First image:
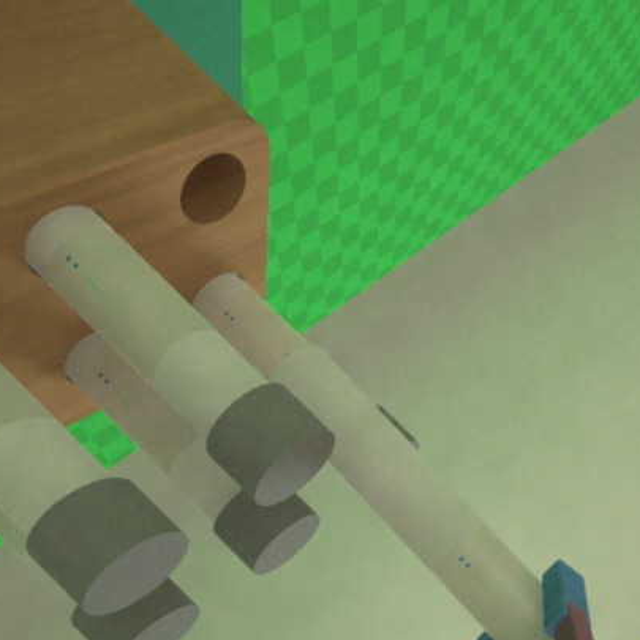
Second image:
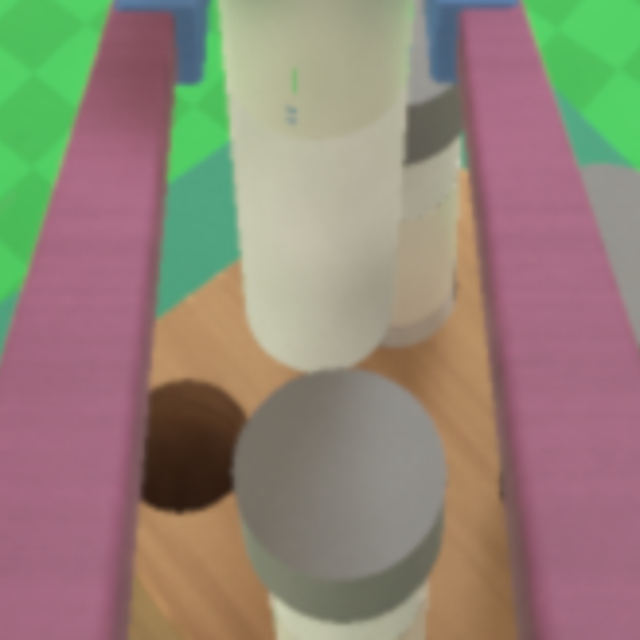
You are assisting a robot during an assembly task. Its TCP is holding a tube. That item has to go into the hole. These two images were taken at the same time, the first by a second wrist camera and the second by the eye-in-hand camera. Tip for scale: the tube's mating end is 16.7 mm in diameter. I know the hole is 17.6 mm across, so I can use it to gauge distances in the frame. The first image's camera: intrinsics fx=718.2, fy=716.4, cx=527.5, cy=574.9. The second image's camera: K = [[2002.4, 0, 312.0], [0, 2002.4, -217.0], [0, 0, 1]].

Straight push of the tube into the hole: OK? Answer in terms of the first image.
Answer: No. Tilt the tube's back end 2 deg up in the image, pivoting on its tip. Move the tube 0.0171 m up in the image and 0.0077 m closer to the camera. Then slide it straight in.
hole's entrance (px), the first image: [214, 189]
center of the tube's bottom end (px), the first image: [292, 370]
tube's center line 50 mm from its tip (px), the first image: [436, 524]
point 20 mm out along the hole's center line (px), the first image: [276, 250]
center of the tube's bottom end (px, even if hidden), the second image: [319, 303]
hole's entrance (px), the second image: [183, 445]
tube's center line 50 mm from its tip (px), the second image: [317, 96]
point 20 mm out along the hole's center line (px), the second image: [169, 383]
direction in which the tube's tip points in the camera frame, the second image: [0.01, 0.59, 0.80]
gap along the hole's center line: 0.0378 m
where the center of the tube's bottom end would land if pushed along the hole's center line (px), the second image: [329, 429]
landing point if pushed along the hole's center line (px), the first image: [180, 260]
